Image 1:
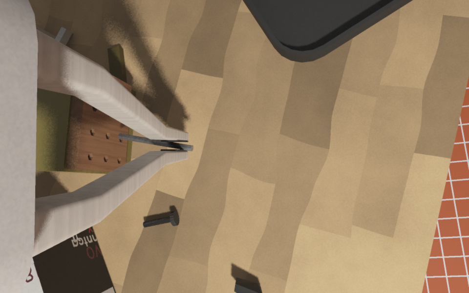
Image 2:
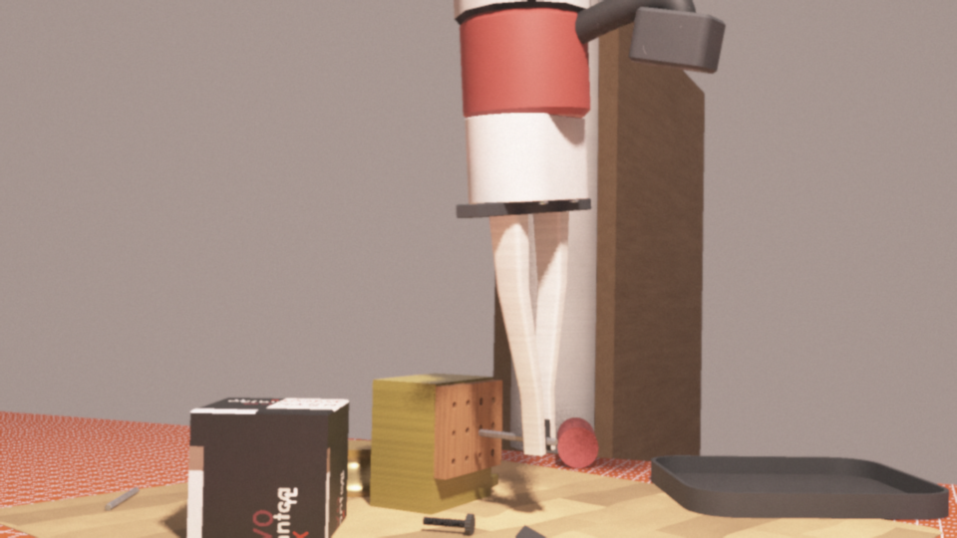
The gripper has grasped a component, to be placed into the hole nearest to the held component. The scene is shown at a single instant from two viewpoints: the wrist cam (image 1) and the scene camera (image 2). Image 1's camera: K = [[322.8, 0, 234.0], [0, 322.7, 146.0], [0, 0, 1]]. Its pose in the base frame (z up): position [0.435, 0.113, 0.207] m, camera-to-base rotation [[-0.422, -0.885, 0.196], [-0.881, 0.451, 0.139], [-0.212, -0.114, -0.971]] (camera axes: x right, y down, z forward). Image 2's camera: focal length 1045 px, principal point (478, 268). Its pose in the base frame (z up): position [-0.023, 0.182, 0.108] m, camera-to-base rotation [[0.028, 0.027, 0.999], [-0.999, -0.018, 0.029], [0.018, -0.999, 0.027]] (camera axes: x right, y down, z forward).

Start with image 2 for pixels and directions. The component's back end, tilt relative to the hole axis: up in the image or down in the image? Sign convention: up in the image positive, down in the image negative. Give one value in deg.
-1
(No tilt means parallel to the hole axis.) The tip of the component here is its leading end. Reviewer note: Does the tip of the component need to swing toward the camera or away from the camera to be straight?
The tip needs to swing 8° toward the camera.
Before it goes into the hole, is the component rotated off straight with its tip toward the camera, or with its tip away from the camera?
It's rotated with its tip away from the camera.
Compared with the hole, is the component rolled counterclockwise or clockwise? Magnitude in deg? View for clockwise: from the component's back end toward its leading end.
Unclear from this view: somewhere between 0° and 38° counterclockwise. I'd look again from closer, or from another side.
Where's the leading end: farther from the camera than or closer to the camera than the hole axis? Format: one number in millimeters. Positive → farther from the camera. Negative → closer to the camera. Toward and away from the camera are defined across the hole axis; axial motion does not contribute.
0.1
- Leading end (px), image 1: (119, 135)
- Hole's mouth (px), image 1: (107, 135)
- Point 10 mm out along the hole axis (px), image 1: (123, 136)
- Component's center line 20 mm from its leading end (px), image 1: (150, 141)
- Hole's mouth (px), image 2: (467, 431)
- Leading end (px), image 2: (480, 432)
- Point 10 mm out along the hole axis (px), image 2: (484, 432)
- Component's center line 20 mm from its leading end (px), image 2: (512, 436)
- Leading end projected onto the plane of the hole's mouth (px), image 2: (467, 431)
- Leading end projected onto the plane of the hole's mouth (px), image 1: (108, 135)
